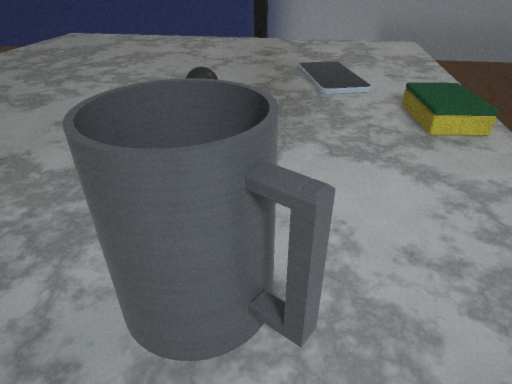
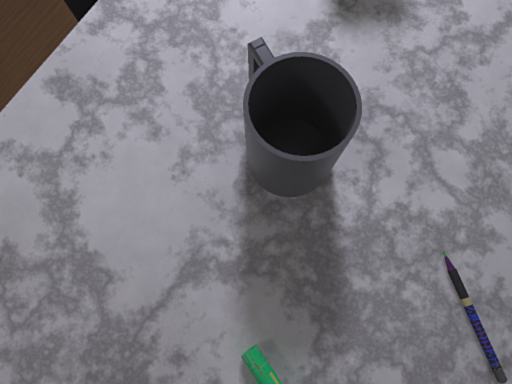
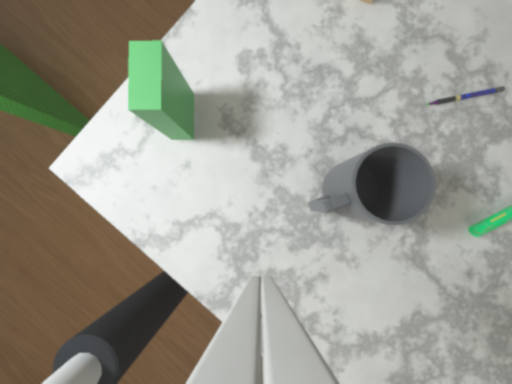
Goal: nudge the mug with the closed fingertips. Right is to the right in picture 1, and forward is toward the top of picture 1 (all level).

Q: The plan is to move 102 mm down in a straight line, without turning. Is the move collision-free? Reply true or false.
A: true
